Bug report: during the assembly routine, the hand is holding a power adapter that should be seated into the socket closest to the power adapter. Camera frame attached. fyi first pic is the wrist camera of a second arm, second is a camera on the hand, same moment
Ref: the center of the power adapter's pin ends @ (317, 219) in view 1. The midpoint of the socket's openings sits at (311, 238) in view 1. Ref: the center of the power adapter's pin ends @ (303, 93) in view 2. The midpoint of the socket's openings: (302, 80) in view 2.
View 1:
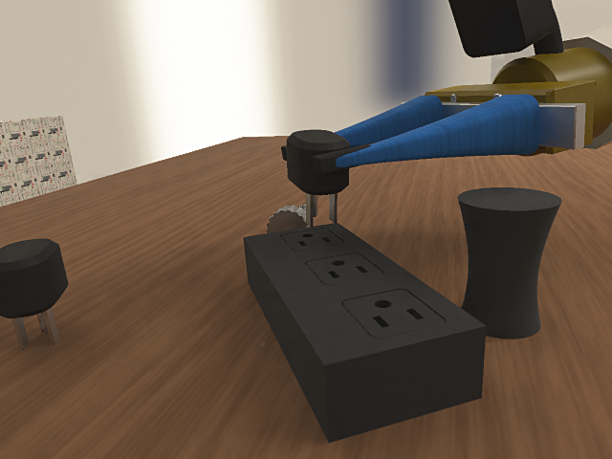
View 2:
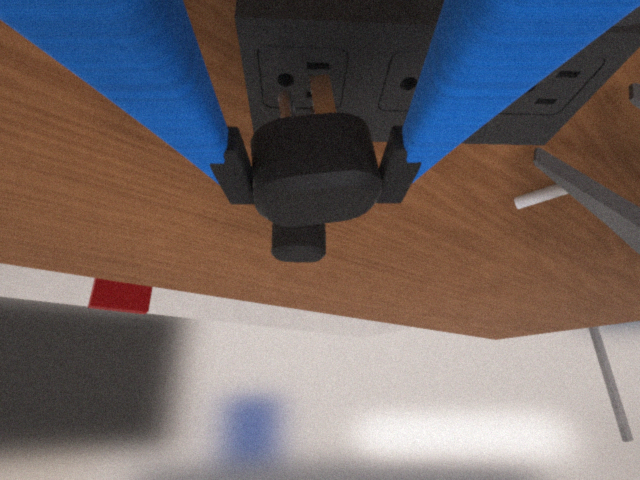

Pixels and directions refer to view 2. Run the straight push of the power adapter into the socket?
Not yet. Swing the power adapter's back end 6° to the left, pivoting on its leading end. Twist it 3° clockwise, as seen from its back end. Move the power adapter 3.9 mm further from the camera. Then push it straight in.
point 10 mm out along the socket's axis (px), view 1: (310, 220)
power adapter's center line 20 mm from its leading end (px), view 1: (317, 182)
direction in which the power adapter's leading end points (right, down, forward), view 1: [0.01, 0.92, 0.40]
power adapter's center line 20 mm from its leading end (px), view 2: (310, 142)
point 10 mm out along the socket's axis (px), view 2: (302, 102)
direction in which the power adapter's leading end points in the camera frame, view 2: [-0.13, -0.91, 0.40]
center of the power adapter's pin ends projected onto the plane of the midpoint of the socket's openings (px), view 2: (303, 71)
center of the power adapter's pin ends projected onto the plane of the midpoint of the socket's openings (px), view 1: (318, 237)
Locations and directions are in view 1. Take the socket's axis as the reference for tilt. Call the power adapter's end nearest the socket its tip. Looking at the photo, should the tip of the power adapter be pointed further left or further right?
It should be pointed further right.
